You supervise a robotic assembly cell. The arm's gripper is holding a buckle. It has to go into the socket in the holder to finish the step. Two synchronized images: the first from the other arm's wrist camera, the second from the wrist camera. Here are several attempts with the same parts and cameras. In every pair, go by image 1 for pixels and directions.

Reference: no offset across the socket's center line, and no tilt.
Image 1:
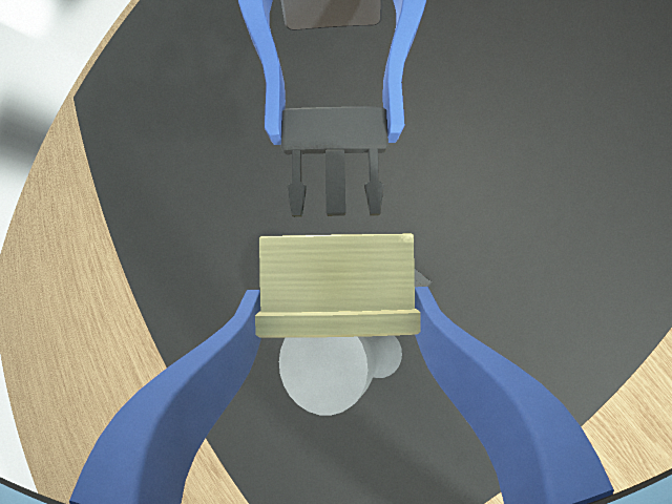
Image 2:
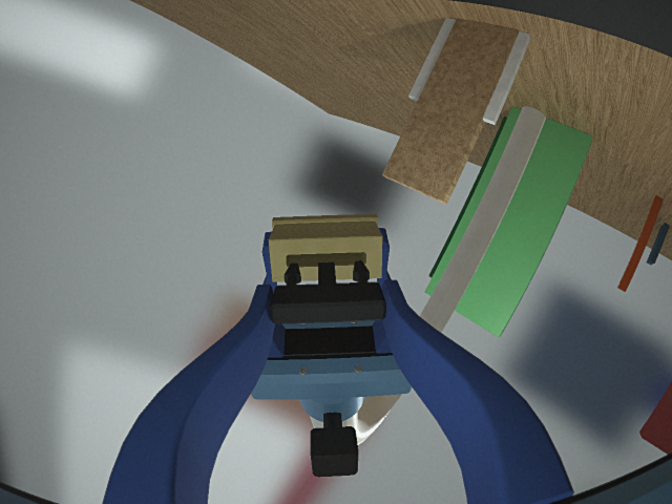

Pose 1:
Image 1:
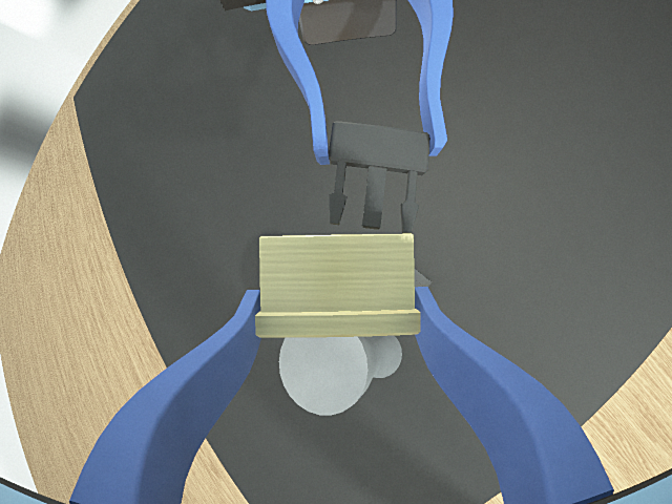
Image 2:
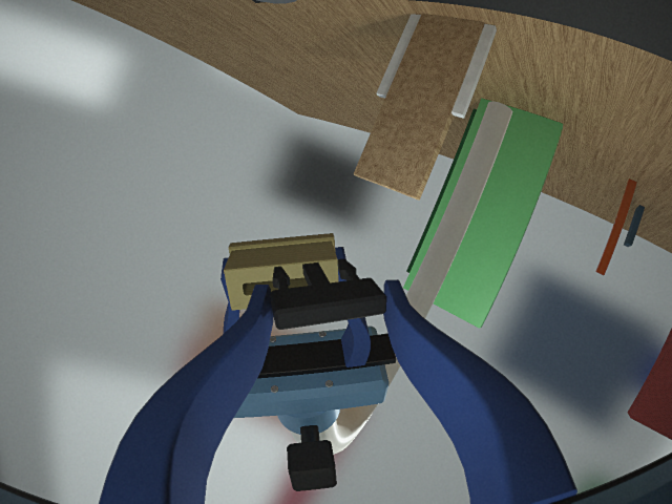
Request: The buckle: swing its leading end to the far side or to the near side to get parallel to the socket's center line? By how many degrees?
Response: 0 degrees

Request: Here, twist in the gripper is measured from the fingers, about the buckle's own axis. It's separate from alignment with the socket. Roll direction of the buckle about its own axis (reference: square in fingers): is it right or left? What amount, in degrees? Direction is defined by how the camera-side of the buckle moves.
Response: 0 degrees

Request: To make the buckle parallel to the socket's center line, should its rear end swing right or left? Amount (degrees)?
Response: Left, 8 degrees

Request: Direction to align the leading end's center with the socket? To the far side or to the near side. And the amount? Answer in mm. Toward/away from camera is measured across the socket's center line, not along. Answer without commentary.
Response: Near side, 9.1 mm
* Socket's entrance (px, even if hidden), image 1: x=336, y=237

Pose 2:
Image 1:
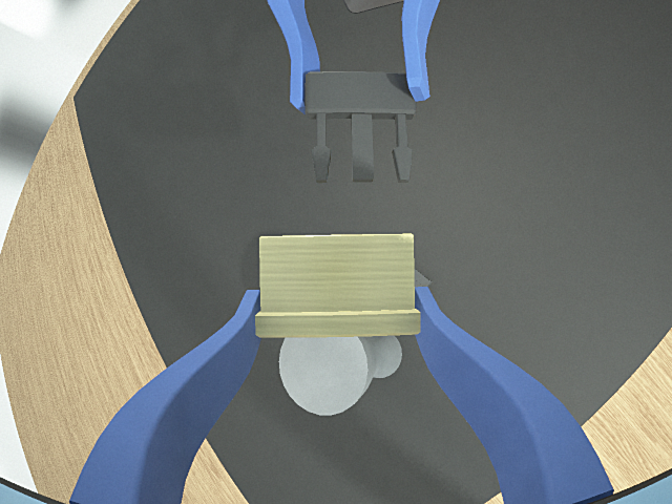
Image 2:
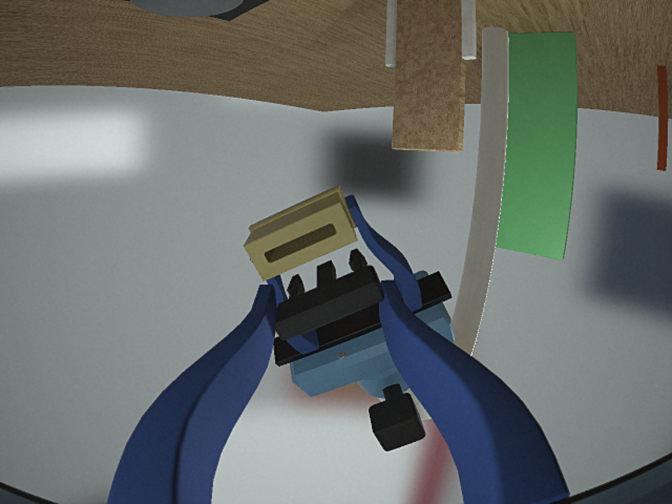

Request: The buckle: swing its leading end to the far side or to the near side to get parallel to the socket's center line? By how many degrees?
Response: 0 degrees

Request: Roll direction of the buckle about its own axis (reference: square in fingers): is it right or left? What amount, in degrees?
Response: Right, 23 degrees

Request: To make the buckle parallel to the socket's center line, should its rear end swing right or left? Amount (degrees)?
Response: 0 degrees

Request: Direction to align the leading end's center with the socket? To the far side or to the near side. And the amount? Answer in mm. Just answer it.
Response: Far side, 7.8 mm
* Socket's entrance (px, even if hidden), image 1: x=336, y=237

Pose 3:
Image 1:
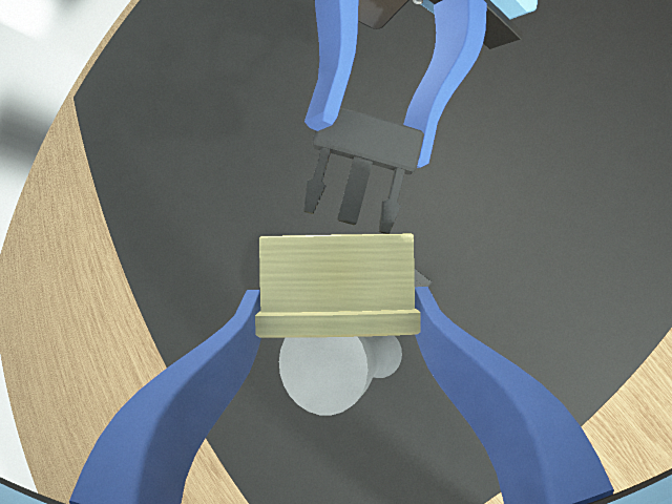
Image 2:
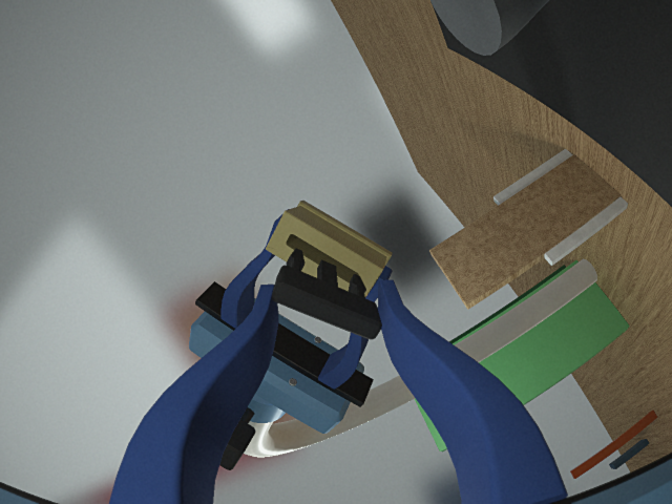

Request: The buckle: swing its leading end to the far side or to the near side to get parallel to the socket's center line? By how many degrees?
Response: Near side, 1 degree

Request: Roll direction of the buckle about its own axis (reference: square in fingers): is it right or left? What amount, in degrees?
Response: Left, 27 degrees

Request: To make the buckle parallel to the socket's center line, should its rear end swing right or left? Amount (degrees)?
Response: Left, 16 degrees

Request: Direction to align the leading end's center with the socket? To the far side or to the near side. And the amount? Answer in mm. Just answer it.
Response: 0.0 mm
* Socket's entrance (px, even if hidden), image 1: x=336, y=237

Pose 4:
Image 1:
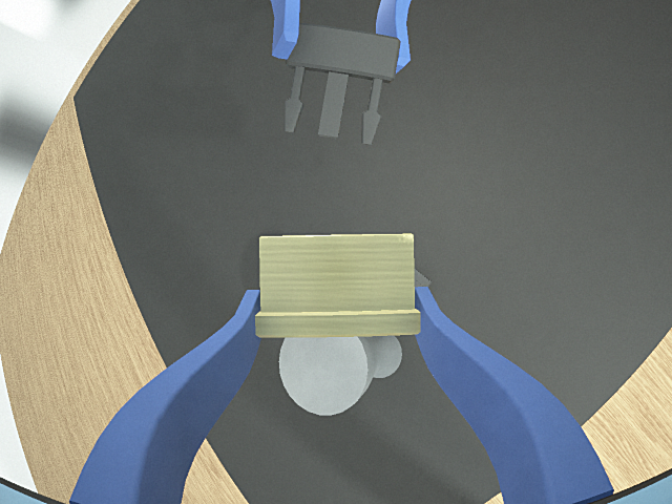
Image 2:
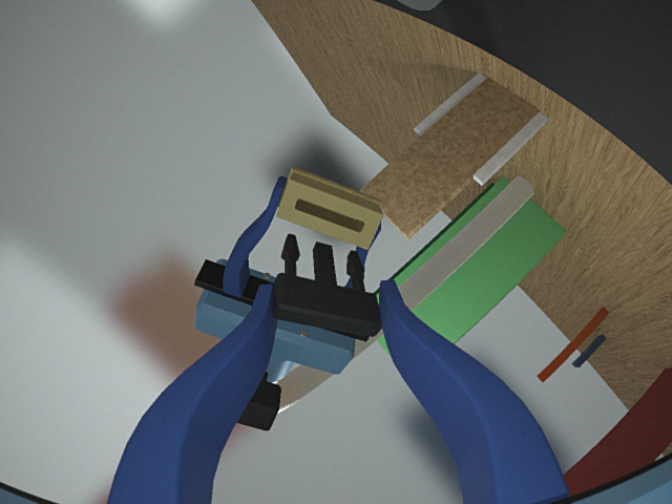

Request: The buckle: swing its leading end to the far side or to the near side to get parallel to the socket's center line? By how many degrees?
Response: Near side, 18 degrees

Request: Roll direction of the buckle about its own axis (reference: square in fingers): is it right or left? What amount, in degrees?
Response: Left, 24 degrees

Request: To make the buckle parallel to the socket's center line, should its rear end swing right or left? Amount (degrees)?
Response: Left, 10 degrees

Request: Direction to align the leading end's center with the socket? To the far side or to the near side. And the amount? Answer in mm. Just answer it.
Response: Far side, 4.5 mm
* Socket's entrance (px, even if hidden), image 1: x=336, y=237
